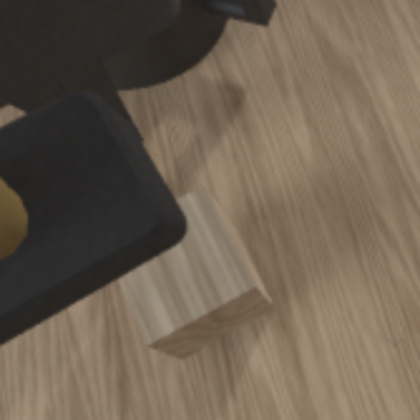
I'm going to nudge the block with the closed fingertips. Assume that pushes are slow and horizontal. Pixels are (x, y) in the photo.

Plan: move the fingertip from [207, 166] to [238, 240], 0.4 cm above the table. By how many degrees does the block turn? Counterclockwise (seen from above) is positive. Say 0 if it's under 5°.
-24
